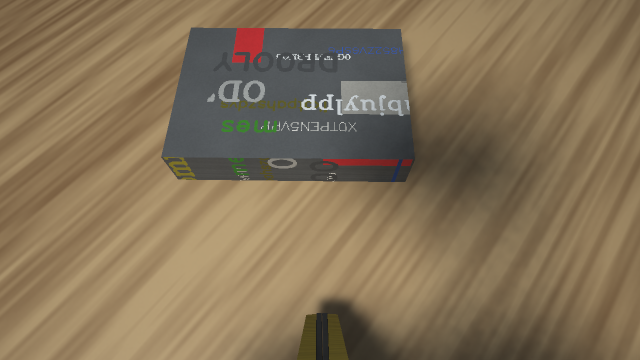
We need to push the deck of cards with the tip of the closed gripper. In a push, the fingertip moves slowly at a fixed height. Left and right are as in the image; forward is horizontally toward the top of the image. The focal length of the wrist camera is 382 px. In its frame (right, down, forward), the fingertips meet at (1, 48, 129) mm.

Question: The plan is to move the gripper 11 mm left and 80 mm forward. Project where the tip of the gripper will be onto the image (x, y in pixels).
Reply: (295, 125)

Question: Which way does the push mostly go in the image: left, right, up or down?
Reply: up

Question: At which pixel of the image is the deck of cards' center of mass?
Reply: (293, 101)

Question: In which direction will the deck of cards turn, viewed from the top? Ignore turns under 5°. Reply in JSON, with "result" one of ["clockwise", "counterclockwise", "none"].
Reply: {"result": "none"}

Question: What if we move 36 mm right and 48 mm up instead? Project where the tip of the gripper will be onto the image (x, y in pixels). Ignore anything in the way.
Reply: (480, 297)
